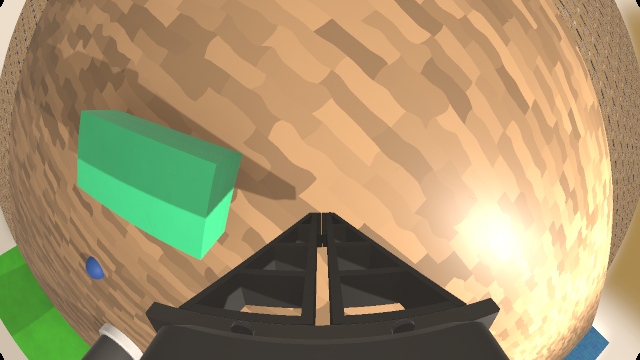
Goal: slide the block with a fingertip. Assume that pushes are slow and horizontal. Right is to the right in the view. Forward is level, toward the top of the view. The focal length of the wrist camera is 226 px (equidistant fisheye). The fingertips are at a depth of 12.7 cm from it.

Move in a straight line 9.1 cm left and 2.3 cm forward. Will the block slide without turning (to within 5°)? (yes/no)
yes
